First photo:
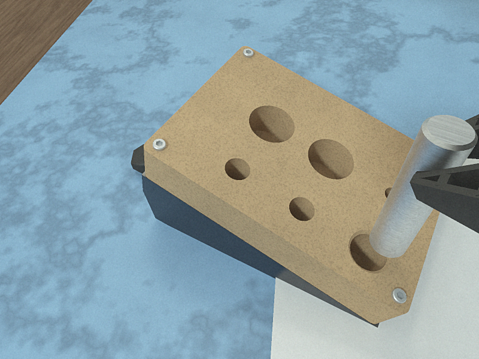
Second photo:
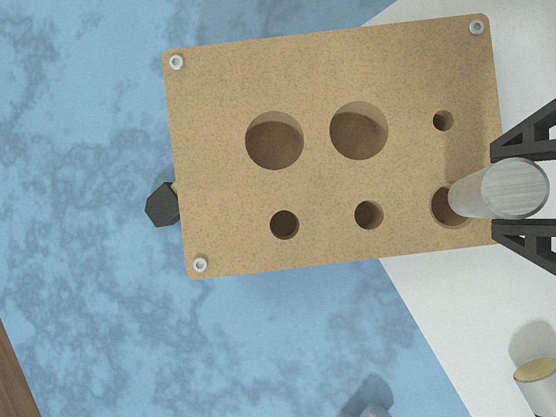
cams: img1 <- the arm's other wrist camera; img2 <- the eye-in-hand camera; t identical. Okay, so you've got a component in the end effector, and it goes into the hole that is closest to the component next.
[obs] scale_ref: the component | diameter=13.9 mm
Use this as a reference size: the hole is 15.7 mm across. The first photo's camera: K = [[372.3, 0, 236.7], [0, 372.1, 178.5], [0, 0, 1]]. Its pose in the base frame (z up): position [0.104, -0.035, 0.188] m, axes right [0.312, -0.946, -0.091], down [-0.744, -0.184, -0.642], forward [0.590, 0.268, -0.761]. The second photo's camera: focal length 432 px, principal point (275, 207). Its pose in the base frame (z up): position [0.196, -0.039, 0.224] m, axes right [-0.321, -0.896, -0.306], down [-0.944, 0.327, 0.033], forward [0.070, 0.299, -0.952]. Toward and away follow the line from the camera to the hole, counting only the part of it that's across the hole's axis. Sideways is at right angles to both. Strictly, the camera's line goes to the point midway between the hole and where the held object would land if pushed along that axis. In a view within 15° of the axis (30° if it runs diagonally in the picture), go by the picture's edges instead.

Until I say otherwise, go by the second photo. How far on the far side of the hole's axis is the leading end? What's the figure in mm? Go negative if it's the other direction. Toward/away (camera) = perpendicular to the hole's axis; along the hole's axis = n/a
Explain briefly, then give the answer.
The second photo: leading end at (468, 197), hole at (453, 205)
The first photo: leading end at (387, 242), hole at (370, 251)
Let g be the gap along the axis, d the offset away from the second photo's camera, and s the offset downward in the second photo
s ≈ -2.6 mm
In the second photo it looks 5.0 mm out along the axis: 0.39 g + 0.92 d + 0.02 s = 5.0
In the first photo it looks 7.0 mm out along the axis: 0.58 g + 0.29 d - 0.76 s = 7.0
Solving: g = 7.5 mm, d = 2.3 mm
Final answer: 2.3
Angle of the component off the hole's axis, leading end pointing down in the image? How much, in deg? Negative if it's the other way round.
1
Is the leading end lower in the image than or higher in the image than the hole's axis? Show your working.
Leading end at (468, 197), hole at (453, 205)
Gap along the axis ≈ 7.7 mm
Pushed straight in, it lands at (459, 197)
Its miss has a component of 6.9 px up in the image
Scale that way ≈ 2.7 px/mm
Offset = 6.9 / 2.7 = 2.6 mm
Final answer: Higher
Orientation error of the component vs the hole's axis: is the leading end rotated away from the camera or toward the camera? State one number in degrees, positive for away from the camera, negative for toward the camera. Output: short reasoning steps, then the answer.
If it were straight, the component would be seen about 24° from end-on
It's seen about 10° from end-on
Its tail end leans 24 - 10 = 14° toward the camera, so its leading end points away from the camera
Final answer: 14
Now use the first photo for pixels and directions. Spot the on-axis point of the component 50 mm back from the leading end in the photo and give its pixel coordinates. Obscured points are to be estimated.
(438, 151)
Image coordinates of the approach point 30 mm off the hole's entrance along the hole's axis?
(413, 220)
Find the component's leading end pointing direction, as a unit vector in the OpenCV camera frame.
[0.02, 0.64, 0.76]
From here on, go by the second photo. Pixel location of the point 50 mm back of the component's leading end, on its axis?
(506, 190)
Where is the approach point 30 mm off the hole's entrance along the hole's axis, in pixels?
(494, 204)
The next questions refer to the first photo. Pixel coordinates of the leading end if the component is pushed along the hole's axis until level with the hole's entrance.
(377, 249)
